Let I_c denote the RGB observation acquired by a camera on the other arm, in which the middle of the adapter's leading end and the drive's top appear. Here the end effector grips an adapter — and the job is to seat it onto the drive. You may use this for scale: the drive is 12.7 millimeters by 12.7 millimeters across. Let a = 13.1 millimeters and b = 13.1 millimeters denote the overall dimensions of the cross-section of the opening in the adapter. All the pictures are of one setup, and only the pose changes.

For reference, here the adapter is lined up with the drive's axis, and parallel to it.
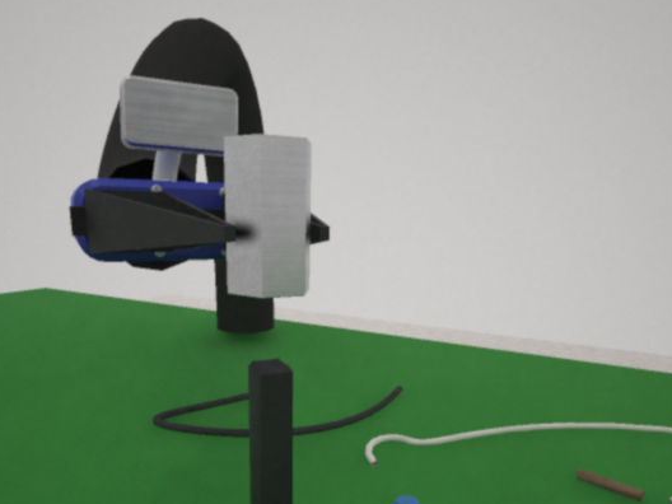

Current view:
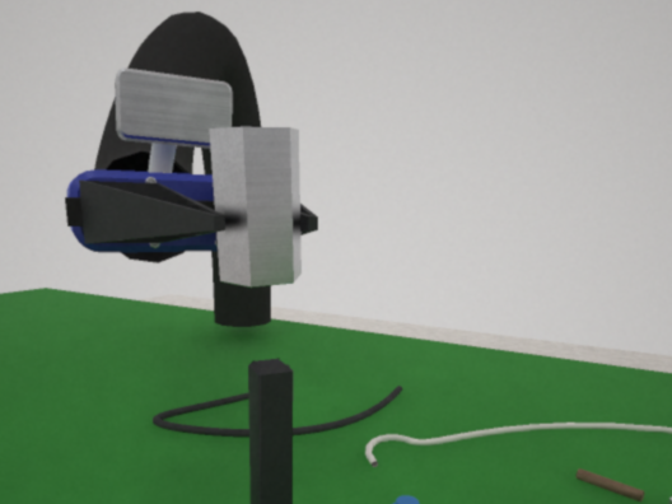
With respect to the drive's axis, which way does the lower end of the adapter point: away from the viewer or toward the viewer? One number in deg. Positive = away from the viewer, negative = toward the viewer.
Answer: +5
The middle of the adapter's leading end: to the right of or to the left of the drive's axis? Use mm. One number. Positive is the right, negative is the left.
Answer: -2.7
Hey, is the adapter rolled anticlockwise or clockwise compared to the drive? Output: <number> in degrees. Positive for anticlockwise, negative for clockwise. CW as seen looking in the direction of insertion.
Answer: -4
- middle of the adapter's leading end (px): (262, 277)
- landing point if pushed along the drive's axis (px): (262, 357)

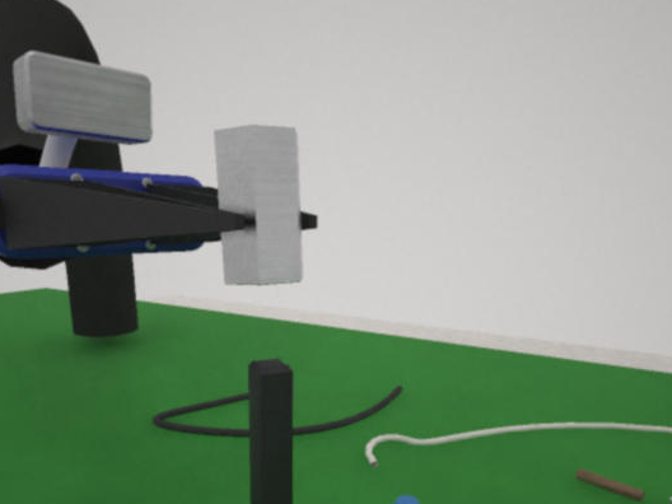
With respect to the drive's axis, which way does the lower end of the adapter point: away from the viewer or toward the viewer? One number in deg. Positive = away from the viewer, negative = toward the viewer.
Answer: -3
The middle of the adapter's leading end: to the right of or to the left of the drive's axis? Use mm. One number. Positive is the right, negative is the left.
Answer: -1.6
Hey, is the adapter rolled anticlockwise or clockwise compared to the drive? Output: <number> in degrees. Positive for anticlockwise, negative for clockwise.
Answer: +3
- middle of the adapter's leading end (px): (265, 281)
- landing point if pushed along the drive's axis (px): (265, 359)
